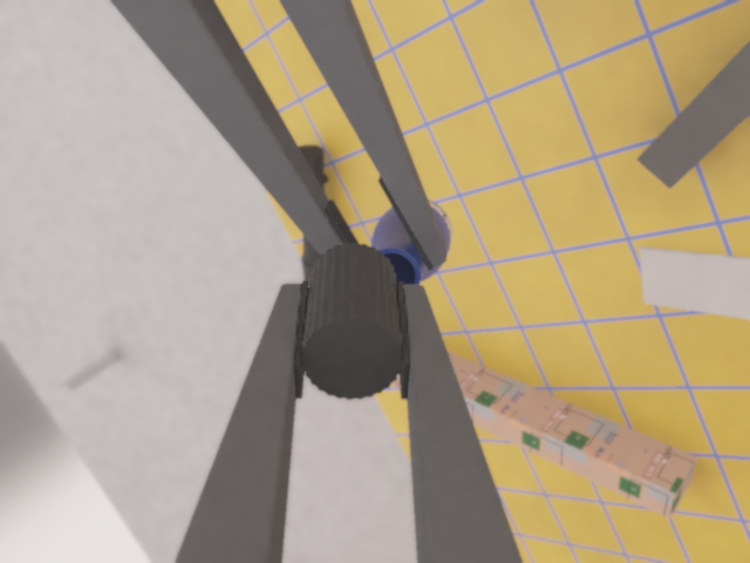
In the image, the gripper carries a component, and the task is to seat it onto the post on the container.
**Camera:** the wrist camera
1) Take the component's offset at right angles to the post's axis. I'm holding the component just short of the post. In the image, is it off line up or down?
up
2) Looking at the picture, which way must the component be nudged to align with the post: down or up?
Down
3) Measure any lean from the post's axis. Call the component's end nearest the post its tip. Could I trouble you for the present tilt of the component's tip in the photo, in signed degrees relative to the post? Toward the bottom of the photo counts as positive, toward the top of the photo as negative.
-18.1°
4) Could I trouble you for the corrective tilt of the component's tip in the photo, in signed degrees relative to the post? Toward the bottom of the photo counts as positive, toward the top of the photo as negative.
+18.1°
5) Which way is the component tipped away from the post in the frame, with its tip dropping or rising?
rising
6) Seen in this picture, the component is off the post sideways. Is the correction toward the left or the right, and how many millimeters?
Toward the right, 8 mm
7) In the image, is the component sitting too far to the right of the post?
No
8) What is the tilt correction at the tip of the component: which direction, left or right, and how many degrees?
Right, 9.0°
